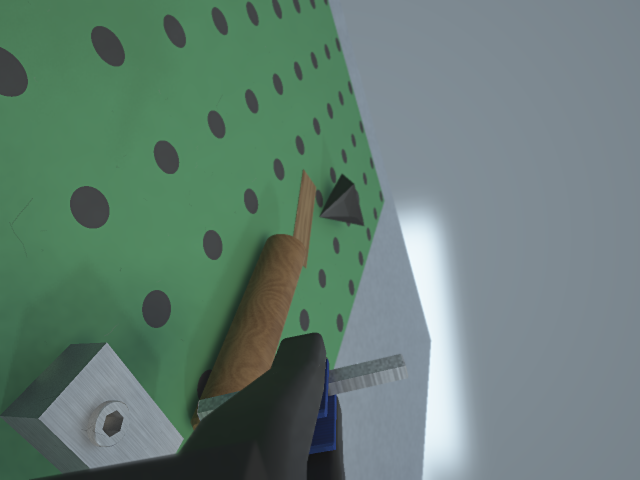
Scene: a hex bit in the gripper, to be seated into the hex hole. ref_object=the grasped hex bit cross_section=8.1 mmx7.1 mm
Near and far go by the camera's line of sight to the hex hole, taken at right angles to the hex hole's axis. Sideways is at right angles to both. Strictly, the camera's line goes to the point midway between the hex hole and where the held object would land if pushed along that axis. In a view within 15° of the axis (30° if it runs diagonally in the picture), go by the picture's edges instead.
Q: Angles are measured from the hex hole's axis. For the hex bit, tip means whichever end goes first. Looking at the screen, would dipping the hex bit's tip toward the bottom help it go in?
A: No
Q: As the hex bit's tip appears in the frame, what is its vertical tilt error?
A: Tip tilted down
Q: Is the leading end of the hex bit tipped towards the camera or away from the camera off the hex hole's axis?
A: towards
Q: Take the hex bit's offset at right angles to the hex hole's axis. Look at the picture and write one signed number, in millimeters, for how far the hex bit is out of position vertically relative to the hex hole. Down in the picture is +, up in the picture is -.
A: -4.9 mm
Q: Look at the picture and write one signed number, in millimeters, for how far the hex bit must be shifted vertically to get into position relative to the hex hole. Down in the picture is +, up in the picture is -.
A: +4.9 mm
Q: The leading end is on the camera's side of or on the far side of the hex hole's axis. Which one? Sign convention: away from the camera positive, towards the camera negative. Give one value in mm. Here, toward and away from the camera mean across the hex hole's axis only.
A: -2.2
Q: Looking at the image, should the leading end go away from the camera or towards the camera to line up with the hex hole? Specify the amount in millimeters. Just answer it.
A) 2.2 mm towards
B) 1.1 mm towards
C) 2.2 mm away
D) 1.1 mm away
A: C
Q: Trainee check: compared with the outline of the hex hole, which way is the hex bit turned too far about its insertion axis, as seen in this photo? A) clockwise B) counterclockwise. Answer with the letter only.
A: A
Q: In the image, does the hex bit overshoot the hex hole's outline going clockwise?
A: Yes.
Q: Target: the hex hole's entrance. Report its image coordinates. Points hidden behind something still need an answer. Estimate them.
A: [113, 423]
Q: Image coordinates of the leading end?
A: [202, 411]
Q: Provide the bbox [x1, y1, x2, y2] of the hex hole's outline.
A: [102, 410, 123, 436]
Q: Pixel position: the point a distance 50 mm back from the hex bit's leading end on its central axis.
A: [358, 376]
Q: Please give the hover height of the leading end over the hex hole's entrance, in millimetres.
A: 39.7 mm
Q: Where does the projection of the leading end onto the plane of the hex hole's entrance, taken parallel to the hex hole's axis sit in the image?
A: [111, 407]
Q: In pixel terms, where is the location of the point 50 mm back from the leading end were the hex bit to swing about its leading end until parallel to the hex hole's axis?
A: [353, 418]
